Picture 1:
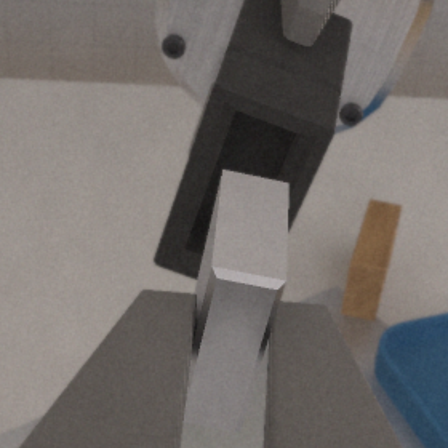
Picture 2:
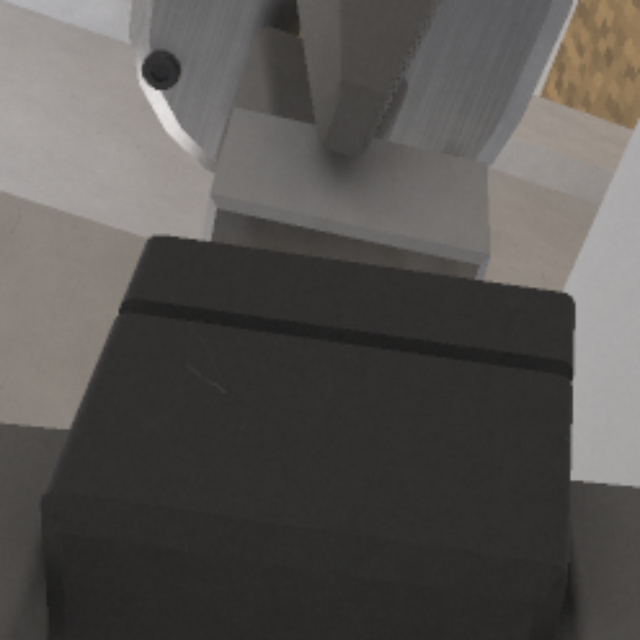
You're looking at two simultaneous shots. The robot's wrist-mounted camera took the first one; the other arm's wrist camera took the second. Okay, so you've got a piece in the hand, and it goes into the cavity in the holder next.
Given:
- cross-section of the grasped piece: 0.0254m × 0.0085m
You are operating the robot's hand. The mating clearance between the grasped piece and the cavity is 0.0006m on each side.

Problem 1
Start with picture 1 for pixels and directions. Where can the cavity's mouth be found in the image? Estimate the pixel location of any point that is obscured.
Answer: (237, 202)
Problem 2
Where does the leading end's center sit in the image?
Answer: (236, 251)
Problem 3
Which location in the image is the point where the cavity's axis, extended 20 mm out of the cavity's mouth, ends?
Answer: (213, 291)
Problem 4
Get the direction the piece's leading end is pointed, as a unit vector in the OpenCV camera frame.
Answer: [0.03, -0.66, 0.75]
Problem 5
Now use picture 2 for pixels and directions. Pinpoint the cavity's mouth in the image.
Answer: (352, 350)
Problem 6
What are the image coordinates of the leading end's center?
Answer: (341, 270)
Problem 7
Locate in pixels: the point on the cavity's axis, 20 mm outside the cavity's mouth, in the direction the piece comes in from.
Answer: (377, 225)
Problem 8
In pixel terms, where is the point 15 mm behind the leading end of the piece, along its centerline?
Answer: (349, 198)
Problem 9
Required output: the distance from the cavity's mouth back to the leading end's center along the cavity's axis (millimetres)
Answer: 13.7
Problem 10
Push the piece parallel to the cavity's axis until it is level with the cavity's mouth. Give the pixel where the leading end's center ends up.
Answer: (320, 359)
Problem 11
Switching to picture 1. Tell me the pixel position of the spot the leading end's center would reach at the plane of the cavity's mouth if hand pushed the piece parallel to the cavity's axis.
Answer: (251, 192)
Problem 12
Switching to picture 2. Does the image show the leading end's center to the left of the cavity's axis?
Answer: Yes
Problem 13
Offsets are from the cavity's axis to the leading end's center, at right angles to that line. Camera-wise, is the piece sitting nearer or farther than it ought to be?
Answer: farther
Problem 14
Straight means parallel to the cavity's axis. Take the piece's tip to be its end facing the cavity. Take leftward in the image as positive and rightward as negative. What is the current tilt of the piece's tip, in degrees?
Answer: -3.0°
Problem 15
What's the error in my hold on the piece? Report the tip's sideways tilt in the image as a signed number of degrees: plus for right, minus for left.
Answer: 3.0°
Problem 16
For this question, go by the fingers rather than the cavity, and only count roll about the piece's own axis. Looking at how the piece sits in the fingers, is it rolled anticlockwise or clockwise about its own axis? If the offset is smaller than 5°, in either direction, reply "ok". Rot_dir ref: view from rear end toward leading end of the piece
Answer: Clockwise
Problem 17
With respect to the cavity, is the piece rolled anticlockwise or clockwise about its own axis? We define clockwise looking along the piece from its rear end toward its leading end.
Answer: Anticlockwise
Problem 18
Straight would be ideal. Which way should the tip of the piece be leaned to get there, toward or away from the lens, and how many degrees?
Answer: Away from the lens, 5.6°
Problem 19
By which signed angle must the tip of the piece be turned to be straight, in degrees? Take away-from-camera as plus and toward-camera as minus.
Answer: +5.6°
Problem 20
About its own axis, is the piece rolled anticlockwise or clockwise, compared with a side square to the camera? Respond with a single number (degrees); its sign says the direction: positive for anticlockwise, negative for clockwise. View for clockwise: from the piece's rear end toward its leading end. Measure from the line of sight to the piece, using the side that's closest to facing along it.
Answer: 5.9
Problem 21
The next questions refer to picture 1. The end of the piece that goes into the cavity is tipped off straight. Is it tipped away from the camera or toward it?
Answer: away
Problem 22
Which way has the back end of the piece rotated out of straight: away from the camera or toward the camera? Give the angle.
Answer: Toward the camera, 3.0°
